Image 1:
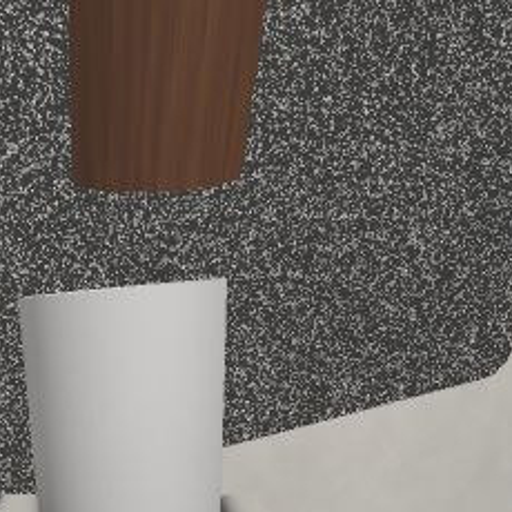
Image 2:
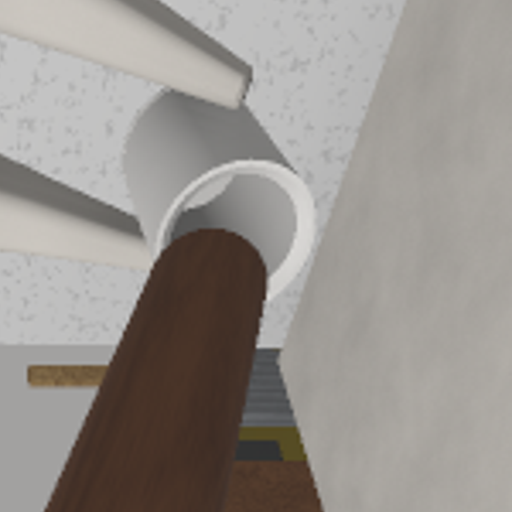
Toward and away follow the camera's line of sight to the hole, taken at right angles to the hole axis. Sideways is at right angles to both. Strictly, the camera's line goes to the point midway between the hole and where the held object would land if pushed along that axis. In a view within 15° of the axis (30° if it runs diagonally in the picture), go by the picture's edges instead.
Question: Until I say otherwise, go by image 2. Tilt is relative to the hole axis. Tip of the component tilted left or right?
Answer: Right
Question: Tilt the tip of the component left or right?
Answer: Left
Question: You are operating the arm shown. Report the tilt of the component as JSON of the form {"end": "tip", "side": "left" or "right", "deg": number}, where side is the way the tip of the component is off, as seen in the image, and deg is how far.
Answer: {"end": "tip", "side": "right", "deg": 13.6}
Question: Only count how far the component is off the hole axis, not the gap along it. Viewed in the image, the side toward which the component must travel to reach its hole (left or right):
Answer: Right
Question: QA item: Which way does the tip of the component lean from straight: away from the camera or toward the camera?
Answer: The tip leans 12.2° away from the camera.
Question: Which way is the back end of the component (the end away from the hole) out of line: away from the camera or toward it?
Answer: Toward it
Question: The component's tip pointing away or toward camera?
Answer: away
